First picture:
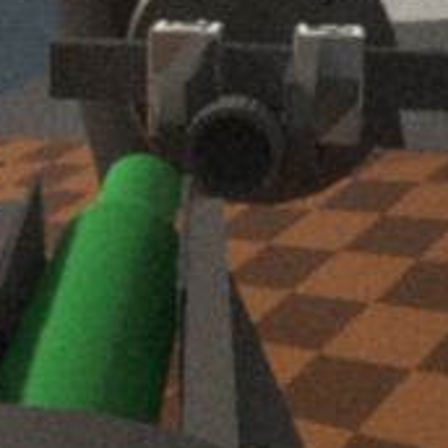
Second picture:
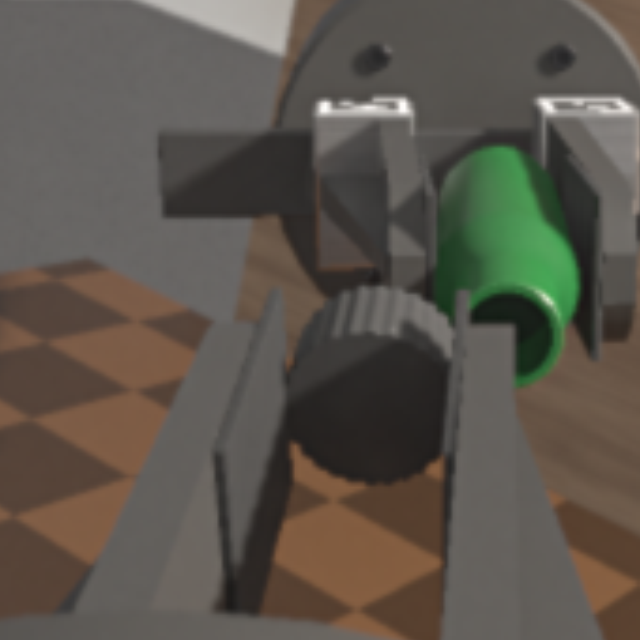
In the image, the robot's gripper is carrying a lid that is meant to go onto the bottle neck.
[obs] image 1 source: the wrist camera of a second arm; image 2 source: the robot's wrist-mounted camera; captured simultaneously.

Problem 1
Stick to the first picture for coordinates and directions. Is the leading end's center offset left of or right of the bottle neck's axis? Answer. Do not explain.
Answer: right

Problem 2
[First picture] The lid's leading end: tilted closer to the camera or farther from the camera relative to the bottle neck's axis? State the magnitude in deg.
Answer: 10° closer

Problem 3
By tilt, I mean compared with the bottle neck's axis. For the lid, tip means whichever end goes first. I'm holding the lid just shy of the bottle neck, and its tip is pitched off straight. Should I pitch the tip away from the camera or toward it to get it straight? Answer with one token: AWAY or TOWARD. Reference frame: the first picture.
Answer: AWAY

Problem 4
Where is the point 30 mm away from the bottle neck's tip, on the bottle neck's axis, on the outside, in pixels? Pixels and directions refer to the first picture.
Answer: (163, 124)

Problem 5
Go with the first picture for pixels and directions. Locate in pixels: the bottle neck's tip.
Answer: (143, 189)

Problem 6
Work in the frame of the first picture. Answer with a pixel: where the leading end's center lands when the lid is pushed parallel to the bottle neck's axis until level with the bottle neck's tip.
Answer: (227, 187)

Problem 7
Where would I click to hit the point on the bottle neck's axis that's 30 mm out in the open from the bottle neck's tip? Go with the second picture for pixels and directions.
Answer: (512, 418)

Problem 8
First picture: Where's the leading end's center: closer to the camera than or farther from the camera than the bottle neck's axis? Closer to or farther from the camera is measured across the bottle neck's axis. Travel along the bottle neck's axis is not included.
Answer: closer

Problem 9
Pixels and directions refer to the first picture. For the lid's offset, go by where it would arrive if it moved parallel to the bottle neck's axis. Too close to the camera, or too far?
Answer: Too close.

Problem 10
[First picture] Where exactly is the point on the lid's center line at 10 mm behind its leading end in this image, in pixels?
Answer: (235, 144)

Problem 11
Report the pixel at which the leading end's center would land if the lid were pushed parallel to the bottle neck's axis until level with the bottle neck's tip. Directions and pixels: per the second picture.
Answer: (386, 328)

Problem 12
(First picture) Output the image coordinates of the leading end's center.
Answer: (231, 156)

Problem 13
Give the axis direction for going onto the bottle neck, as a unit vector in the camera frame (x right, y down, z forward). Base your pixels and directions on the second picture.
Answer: [-0.01, -0.28, 0.96]

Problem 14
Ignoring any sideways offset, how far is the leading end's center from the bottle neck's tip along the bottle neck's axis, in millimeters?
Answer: 13.4 mm

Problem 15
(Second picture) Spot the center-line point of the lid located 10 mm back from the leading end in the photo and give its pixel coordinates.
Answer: (371, 405)

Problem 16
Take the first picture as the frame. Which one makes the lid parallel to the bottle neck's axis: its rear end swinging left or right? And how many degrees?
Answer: 4° left

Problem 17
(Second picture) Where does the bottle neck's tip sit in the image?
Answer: (507, 336)

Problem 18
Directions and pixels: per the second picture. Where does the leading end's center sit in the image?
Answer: (379, 361)

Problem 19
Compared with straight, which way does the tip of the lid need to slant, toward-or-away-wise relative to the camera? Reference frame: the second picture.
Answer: Away from the camera

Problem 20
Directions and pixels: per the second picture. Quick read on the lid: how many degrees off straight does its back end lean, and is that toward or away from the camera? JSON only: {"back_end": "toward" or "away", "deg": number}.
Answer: {"back_end": "away", "deg": 11}
